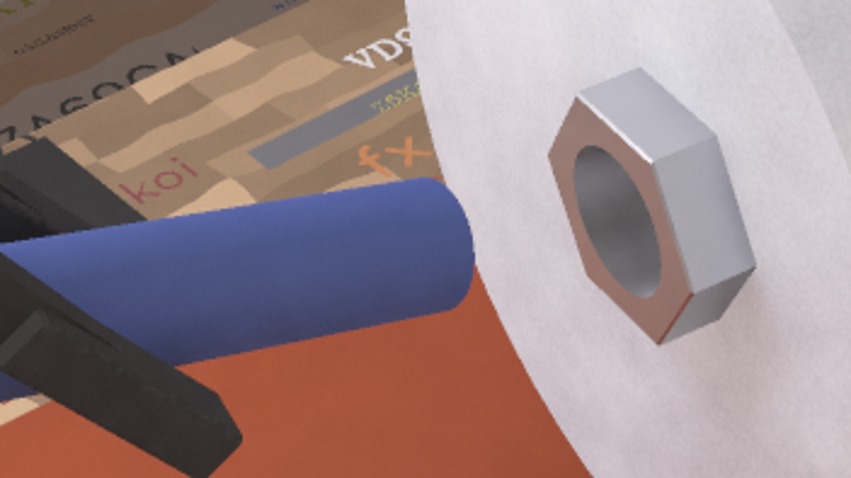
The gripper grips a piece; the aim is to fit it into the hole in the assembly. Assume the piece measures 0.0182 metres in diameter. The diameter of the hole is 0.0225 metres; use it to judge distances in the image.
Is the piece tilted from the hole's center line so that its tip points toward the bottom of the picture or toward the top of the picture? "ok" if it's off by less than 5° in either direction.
Down
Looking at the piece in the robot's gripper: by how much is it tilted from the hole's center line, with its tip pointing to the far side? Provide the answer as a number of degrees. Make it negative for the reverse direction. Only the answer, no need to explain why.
+17
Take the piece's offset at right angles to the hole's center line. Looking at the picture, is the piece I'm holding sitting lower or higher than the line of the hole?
higher
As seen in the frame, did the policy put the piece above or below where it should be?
Above
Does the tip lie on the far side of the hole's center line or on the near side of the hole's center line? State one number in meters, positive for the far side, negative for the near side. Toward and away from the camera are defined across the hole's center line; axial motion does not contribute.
-0.0020
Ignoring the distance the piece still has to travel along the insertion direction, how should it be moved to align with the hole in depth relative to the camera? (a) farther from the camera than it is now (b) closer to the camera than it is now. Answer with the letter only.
a
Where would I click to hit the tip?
[431, 244]
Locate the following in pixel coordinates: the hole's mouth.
[616, 221]
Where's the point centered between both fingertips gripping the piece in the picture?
[166, 364]
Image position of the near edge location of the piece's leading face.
[471, 231]
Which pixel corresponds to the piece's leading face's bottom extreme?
[450, 310]
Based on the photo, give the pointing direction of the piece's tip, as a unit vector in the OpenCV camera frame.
[0.70, -0.19, 0.69]
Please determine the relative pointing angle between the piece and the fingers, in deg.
36°
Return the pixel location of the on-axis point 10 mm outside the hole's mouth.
[555, 247]
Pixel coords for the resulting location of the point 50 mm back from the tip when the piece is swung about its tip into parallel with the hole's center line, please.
[82, 388]
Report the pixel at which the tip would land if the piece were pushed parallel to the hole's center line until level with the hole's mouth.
[603, 174]
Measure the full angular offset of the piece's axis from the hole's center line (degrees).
20°
